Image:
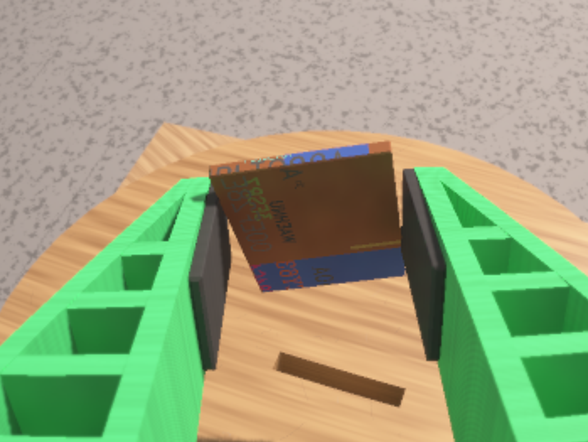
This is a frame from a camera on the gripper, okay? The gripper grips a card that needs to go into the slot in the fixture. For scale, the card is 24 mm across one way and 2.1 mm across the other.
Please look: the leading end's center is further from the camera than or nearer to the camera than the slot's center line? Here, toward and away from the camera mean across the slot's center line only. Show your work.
Leading end at (332, 279), slot at (338, 379)
Gap along the axis ≈ 28.8 mm
Pushed straight in, it lands at (333, 363)
Its miss has a component of 16.3 px further from the camera
Scale that way ≈ 4.47 px/mm
Offset = 16.3 / 4.47 = 3.6 mm
Final answer: further
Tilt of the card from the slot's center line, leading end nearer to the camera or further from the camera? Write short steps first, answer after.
If it were straight, the card would be seen about 35° from end-on
It's seen about 30° from end-on
Its tail end leans 35 - 30 = 5° nearer to the camera, so its leading end points further from the camera
Final answer: further
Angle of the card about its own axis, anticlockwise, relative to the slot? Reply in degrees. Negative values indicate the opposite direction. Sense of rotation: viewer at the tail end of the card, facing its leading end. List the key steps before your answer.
Across its leading end, its midline runs from (261, 287) to (405, 270)
Matched to the slot, that would run from (266, 264) to (402, 295)
So it's rolled about 22° anticlockwise
Final answer: 22
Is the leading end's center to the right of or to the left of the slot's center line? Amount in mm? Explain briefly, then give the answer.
Leading end at (332, 279), slot at (338, 379)
Gap along the axis ≈ 28.8 mm
Pushed straight in, it lands at (333, 363)
Its miss has a component of 4.6 px to the left
Scale that way ≈ 5.08 px/mm
Offset = 4.6 / 5.08 = 0.9 mm
Final answer: left, 0.9 mm
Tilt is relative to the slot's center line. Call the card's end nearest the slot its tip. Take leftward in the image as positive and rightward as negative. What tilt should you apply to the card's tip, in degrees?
7°
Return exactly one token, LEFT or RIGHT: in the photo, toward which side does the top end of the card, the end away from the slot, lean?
LEFT
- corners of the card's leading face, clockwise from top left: (261, 282), (404, 265), (405, 276), (261, 293)
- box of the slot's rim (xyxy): [272, 351, 405, 407]
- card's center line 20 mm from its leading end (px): (313, 210)
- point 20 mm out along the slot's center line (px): (338, 326)
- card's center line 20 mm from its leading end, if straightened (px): (331, 199)
